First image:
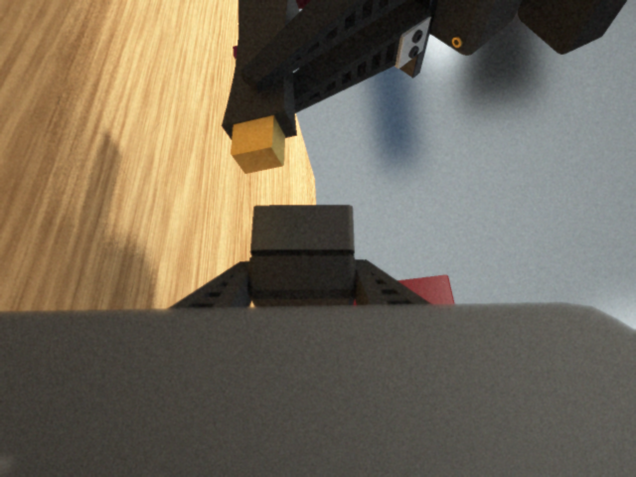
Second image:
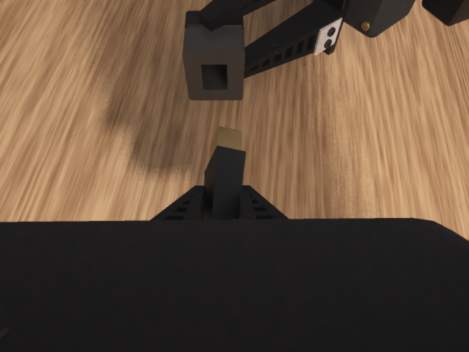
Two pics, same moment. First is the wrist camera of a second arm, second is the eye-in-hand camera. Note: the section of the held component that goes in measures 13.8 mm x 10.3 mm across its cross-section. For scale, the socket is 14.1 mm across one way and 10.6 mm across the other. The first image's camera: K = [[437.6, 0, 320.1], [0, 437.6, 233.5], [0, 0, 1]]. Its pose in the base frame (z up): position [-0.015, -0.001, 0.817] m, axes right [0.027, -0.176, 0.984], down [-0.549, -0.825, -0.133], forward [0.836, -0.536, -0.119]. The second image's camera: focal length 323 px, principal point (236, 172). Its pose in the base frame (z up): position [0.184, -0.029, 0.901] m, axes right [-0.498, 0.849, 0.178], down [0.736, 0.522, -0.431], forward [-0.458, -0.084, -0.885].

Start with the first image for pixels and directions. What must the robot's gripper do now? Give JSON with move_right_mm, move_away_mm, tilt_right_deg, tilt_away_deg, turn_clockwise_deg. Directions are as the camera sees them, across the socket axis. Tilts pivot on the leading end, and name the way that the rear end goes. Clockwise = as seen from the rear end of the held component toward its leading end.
{"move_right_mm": 15.2, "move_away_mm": 2.8, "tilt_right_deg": 0, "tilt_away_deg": -4, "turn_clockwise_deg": -16}
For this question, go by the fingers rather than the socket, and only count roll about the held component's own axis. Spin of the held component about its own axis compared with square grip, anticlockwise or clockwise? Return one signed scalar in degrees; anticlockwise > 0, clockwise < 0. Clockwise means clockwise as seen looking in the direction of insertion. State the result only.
-16.1
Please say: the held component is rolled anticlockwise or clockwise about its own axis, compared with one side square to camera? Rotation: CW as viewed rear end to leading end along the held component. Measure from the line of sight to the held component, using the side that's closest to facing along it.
Clockwise
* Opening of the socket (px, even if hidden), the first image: (304, 224)
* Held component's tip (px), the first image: (257, 161)
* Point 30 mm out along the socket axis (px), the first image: (305, 144)
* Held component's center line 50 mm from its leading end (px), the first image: (265, 54)
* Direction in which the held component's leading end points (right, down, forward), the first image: [0.01, 0.87, -0.49]
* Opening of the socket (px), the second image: (214, 77)
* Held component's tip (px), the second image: (226, 137)
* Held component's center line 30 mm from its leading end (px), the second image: (221, 200)
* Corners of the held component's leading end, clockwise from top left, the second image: (218, 126), (241, 131), (232, 147), (211, 142)
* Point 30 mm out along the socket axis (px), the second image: (213, 135)
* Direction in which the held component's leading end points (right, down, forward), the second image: [0.05, -0.87, 0.49]
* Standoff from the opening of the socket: 20.1 mm
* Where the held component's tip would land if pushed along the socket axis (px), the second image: (225, 101)
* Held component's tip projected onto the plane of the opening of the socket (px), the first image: (253, 218)
